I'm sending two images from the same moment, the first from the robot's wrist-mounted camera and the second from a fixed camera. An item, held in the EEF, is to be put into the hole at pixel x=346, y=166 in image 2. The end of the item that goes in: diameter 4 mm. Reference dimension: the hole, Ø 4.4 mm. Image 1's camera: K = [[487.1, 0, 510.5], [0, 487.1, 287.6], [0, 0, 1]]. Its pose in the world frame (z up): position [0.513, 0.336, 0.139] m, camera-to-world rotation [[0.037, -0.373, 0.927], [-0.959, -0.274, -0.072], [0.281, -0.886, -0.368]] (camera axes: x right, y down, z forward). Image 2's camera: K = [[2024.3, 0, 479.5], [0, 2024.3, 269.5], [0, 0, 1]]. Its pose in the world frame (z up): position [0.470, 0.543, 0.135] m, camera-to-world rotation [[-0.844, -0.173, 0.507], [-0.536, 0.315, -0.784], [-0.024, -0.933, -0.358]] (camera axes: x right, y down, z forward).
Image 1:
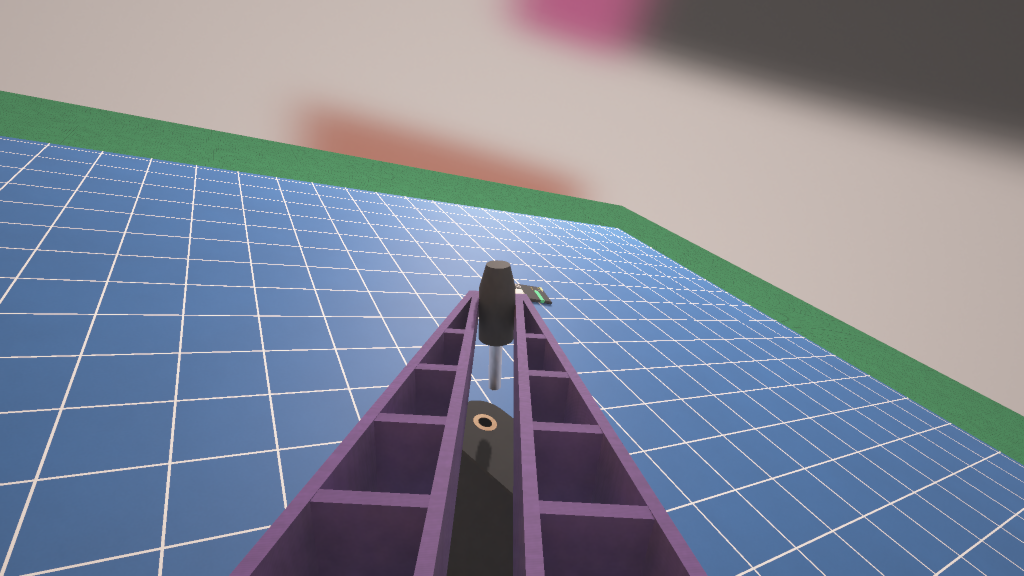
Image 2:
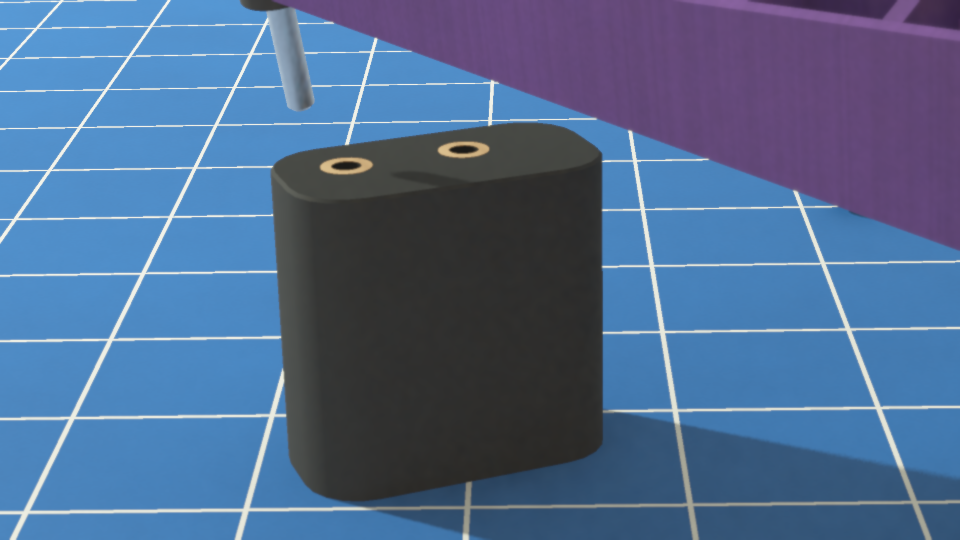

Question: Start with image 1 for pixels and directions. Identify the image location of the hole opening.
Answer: x=485, y=422
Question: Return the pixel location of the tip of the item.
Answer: x=494, y=388
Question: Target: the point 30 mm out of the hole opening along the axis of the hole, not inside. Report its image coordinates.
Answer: x=512, y=339
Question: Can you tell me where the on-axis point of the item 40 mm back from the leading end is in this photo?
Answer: x=498, y=269
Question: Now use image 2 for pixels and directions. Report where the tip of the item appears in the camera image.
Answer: x=301, y=106
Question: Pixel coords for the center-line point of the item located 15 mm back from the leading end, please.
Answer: x=281, y=13
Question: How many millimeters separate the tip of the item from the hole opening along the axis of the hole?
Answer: 8 mm
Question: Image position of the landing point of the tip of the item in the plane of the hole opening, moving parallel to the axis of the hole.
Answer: x=304, y=157
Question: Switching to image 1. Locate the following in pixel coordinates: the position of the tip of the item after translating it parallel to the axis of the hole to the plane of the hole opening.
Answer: x=488, y=407
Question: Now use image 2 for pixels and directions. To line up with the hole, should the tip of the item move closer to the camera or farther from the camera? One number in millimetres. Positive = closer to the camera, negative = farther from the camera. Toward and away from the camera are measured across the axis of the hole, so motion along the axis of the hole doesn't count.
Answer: 5
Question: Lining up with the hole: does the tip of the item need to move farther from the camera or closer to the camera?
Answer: Closer
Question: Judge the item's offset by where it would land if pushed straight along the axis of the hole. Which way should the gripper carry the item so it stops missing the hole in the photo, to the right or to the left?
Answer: It should carry it to the right.
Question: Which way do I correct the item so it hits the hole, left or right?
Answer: right
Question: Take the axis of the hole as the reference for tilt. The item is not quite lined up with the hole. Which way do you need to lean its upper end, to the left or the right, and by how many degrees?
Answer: To the right, 8°
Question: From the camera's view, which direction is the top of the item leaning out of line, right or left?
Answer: Left
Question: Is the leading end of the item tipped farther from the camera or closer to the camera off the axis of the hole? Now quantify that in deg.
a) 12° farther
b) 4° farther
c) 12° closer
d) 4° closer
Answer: a
